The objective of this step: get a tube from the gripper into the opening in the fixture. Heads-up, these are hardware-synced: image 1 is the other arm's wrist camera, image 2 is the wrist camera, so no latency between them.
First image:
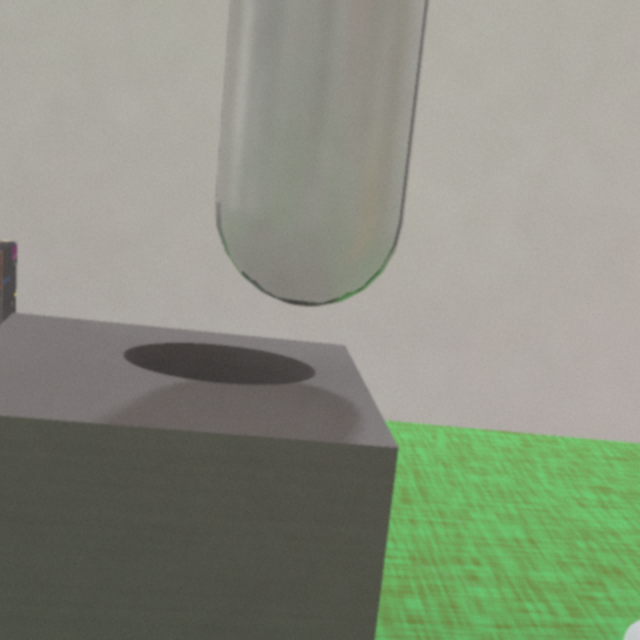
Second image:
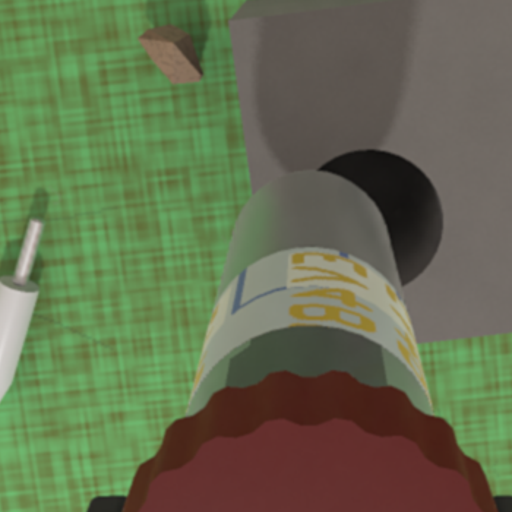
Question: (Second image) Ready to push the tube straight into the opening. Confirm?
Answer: Not yet. Shift the tube 11.6 mm right and 1.1 mm down in the image. Then push it straight in.
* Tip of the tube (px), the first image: (301, 303)
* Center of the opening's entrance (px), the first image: (221, 362)
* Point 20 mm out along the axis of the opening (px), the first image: (231, 233)
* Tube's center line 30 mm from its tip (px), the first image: (320, 100)
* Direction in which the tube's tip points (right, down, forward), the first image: [-0.13, 0.95, 0.28]
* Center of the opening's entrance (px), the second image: (368, 223)
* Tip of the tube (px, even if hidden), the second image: (310, 230)
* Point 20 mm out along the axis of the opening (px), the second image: (373, 248)
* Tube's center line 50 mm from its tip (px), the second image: (310, 309)
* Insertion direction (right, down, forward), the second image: [0.00, -0.19, 0.98]
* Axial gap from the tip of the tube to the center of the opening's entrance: 10.9 mm
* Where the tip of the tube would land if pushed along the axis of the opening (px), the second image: (310, 217)
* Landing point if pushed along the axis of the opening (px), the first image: (294, 372)

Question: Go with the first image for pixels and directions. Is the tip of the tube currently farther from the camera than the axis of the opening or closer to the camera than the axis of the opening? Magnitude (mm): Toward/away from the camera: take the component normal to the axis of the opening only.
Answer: Closer, 2.0 mm

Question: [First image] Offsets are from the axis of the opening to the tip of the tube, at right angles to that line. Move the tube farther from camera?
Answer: Yes
